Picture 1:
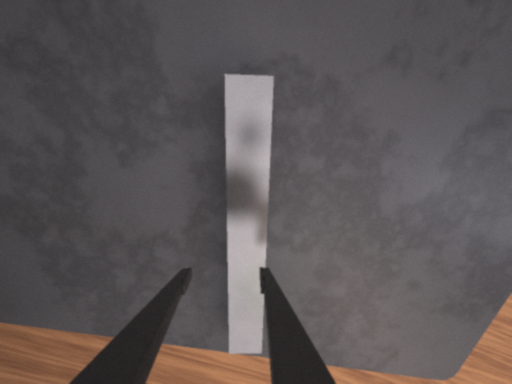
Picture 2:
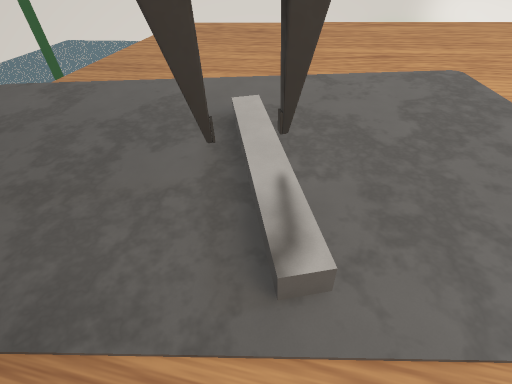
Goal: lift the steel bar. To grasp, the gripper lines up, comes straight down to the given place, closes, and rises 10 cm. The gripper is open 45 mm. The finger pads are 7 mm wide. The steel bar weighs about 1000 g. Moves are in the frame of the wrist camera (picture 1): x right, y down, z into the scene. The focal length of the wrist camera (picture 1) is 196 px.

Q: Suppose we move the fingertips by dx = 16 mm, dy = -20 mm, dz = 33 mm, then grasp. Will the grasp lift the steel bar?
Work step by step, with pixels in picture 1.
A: Open fingertips: (223, 231) and (277, 231)
Their height above the table: 3 mm
Way in: clear.
The fingers overlap it by 17 mm from their tips.
Width at the pads: 29 mm
Once gripped, the pads press on it head-on.
Weight: about 1000 g
Center of mass: (247, 236), 1 mm horizontally from the middle of where it's gripped
The pads can hold that.
Answer: Yes.
